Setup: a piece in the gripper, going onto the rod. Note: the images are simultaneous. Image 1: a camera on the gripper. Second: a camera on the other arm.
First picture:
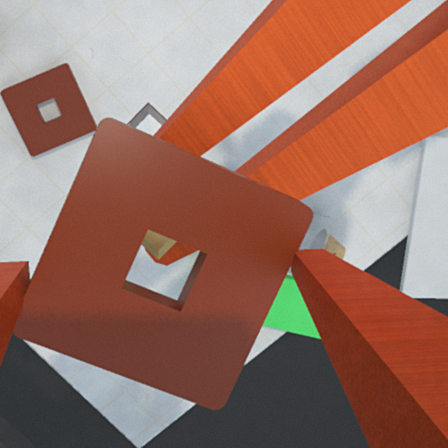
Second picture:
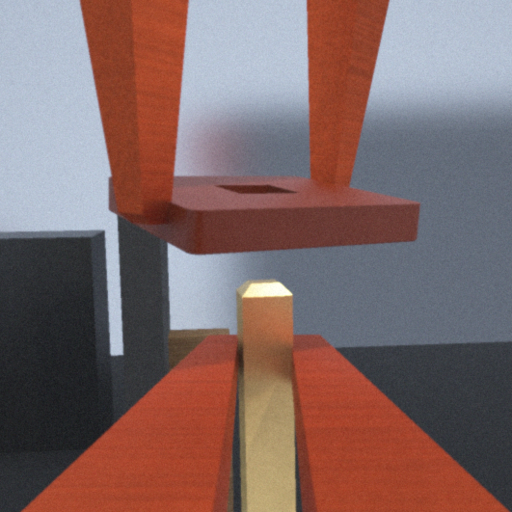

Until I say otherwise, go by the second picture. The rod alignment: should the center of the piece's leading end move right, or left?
Right
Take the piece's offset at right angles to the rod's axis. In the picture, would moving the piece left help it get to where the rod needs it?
No
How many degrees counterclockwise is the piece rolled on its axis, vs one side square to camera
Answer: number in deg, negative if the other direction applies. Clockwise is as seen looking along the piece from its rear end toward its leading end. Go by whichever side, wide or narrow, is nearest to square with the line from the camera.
28
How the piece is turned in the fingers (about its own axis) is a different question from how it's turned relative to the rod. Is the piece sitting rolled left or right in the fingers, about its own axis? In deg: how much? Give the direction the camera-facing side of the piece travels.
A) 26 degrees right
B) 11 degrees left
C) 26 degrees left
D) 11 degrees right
C
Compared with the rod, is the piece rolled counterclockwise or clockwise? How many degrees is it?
Counterclockwise, 19 degrees
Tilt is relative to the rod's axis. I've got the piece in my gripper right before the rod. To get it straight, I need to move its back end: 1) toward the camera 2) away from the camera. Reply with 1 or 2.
2
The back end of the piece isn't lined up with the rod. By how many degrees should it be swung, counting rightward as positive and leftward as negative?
-4°
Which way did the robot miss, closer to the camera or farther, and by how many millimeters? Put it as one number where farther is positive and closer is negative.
+1 mm
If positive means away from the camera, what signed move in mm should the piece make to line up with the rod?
-1 mm
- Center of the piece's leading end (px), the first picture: (161, 261)
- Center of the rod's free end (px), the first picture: (158, 234)
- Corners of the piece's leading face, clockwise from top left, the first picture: (102, 113), (307, 203), (215, 397), (12, 320)
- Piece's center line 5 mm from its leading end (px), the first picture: (163, 268)
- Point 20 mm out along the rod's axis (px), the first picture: (161, 273)
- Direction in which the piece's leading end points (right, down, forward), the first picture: [-0.12, -0.16, 0.98]
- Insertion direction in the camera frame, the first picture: [-0.07, -0.28, 0.96]
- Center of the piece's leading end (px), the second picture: (254, 224)
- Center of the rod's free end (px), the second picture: (263, 281)
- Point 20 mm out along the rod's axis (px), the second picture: (261, 173)
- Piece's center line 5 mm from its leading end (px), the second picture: (255, 197)
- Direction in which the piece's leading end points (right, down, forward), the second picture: [-0.05, 0.97, 0.22]
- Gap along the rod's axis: 11 mm
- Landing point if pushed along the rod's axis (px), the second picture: (255, 281)
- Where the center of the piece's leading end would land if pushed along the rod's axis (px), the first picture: (159, 241)
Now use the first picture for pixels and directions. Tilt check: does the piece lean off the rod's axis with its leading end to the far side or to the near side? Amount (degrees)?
Far side, 7 degrees
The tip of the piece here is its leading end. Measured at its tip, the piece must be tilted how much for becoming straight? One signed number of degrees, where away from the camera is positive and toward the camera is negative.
-7°
